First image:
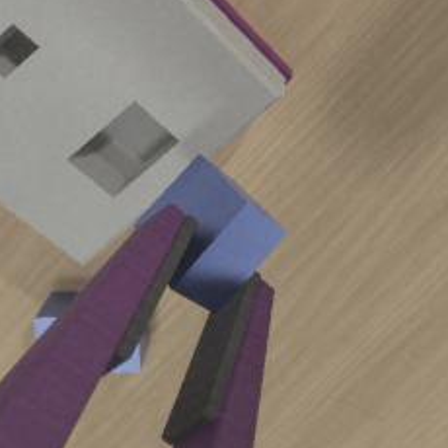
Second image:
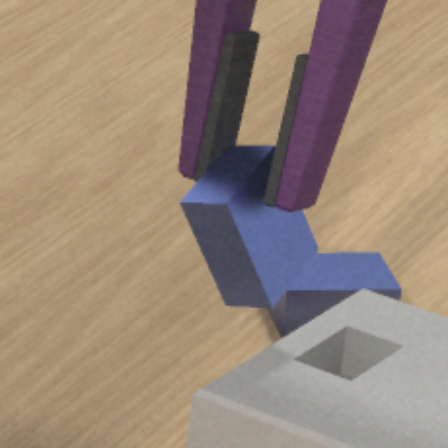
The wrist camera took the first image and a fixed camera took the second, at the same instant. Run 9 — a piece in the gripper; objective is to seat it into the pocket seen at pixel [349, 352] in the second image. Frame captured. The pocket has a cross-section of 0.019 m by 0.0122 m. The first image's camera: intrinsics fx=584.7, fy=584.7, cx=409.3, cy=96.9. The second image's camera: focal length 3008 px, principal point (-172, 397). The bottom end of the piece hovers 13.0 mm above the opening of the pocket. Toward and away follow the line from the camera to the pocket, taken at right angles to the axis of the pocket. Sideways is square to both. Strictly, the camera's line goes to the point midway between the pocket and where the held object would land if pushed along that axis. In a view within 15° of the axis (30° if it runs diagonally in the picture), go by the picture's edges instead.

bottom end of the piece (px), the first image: (186, 202)
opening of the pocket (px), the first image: (124, 150)
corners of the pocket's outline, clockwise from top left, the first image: (66, 159), (134, 100), (180, 141), (113, 198)
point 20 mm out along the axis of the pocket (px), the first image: (92, 195)
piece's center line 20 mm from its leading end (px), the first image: (224, 250)
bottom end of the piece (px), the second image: (272, 277)
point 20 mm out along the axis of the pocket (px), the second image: (362, 253)
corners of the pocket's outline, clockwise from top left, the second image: (293, 359), (347, 325), (404, 346), (351, 381)
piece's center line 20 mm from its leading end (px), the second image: (234, 189)
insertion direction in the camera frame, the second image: [-0.04, 0.88, 0.47]
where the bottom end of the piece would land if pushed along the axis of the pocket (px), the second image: (265, 341)
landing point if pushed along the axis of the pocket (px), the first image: (197, 173)

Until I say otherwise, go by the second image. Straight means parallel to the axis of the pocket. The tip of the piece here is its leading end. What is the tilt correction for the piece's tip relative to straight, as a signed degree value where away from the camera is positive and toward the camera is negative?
-10°

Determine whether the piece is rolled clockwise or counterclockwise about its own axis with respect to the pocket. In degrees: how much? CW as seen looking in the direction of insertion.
0°

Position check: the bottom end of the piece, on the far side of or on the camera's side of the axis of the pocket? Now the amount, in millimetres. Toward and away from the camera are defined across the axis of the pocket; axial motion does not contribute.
0 mm

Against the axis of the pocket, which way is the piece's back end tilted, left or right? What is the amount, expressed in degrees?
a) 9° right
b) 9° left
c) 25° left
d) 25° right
c

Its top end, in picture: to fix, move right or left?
right

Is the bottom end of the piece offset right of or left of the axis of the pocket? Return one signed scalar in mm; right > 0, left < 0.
-15

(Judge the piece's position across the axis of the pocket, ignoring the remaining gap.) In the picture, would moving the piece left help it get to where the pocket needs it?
No
